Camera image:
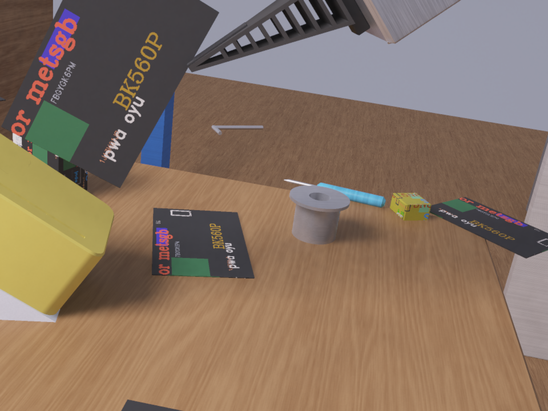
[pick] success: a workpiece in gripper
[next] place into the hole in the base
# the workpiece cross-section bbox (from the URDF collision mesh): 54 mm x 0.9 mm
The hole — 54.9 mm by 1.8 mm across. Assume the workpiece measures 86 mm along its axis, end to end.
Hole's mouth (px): [29, 202]
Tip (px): [62, 158]
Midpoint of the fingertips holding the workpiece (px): [149, 9]
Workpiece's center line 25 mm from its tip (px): [88, 108]
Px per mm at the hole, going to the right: 2.5
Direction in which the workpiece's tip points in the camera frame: [-0.52, 0.80, 0.29]
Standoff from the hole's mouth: 0.0227 m
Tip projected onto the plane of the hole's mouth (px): [32, 197]
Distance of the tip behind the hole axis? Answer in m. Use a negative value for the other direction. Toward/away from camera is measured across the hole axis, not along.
0.0053
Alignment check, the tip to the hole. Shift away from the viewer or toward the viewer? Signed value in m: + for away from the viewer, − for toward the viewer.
-0.0053
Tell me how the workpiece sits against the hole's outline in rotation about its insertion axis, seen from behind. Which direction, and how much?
Clockwise, 3 degrees
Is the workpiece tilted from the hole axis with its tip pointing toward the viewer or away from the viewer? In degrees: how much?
1 deg away
